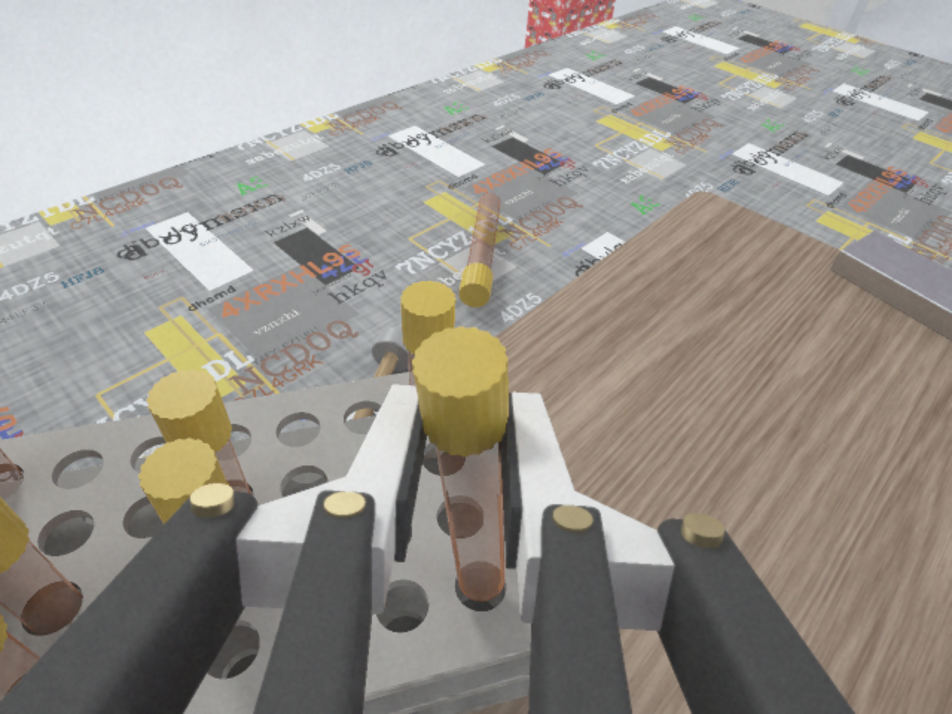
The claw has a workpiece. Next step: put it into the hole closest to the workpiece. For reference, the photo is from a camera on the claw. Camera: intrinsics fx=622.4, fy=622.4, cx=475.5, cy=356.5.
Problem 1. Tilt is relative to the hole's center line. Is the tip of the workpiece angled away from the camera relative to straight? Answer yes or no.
yes
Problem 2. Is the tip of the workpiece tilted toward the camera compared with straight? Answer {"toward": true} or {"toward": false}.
{"toward": false}
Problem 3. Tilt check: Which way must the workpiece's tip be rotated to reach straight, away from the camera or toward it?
The tip must be rotated 2° toward the camera.
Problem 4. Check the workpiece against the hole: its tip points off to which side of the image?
Right
